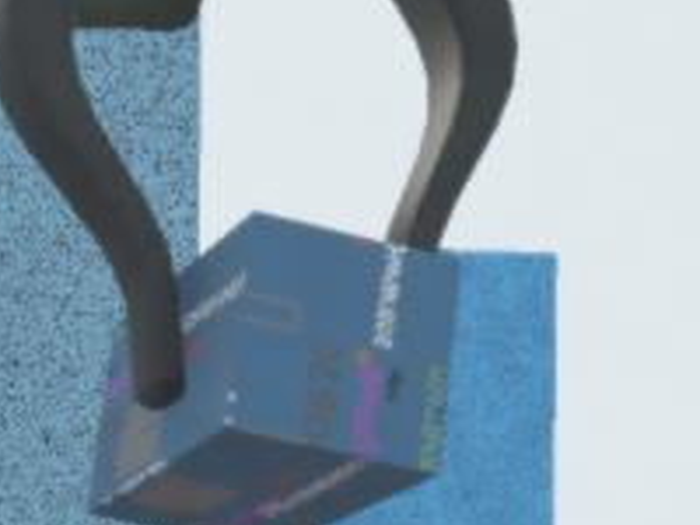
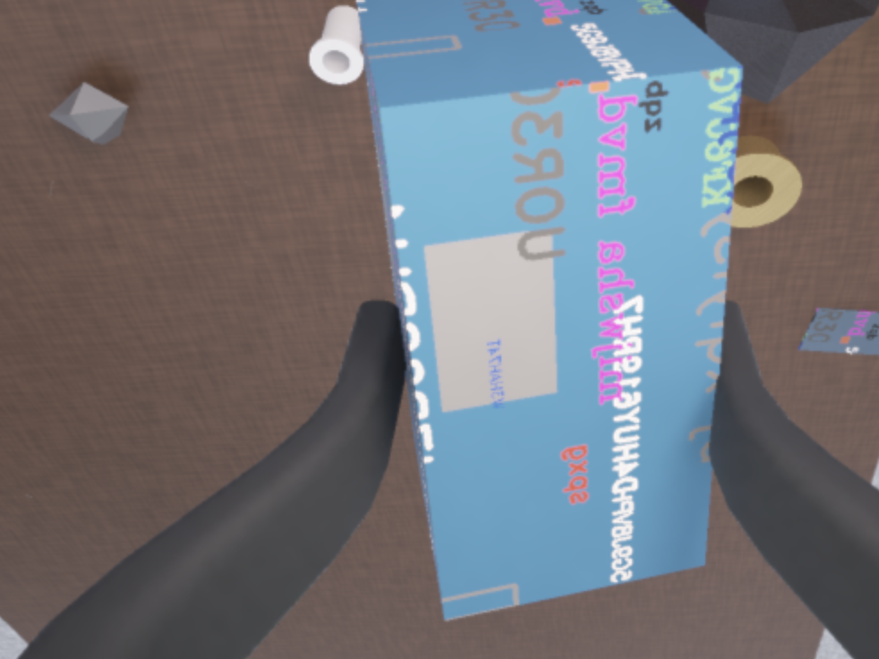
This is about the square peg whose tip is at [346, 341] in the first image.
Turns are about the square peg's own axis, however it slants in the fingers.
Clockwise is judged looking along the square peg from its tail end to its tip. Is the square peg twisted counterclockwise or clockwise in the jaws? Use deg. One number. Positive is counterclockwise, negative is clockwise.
13
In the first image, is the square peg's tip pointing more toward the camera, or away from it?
toward
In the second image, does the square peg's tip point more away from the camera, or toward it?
away
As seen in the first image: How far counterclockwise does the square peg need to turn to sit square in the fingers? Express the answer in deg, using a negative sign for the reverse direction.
13
